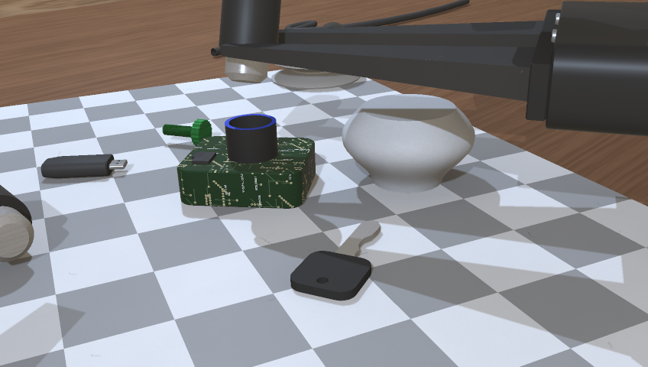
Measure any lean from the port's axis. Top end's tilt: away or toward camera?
away
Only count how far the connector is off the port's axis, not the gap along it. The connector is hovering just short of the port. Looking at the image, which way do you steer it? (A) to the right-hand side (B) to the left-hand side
A
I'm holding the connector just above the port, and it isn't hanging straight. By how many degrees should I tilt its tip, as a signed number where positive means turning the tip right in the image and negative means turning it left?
9°
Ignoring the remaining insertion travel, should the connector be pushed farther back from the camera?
No.
